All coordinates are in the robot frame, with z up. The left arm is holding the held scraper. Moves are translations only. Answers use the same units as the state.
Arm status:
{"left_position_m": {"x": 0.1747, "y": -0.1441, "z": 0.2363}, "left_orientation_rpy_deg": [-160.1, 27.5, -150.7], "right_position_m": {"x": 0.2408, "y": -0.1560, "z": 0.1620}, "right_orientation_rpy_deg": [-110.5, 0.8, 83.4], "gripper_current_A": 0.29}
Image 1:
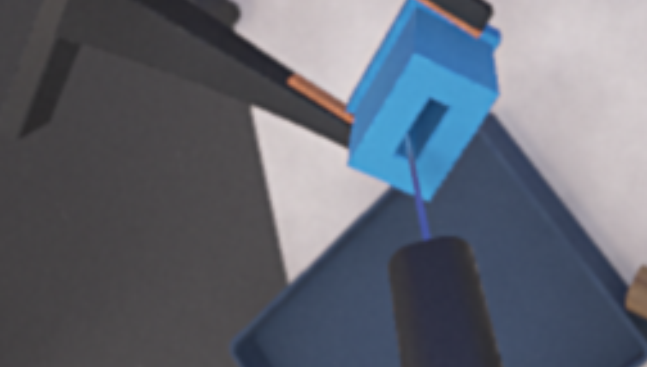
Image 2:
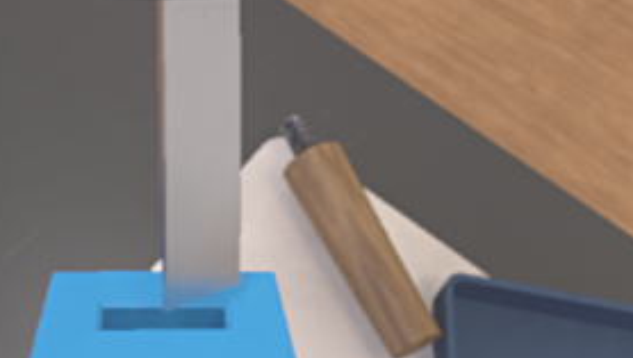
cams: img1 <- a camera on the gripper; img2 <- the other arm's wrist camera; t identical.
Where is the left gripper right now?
{"x": 0.1747, "y": -0.1441, "z": 0.2363}
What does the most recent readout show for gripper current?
0.29 A
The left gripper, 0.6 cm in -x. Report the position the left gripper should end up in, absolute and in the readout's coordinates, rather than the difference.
{"x": 0.1687, "y": -0.1441, "z": 0.2363}
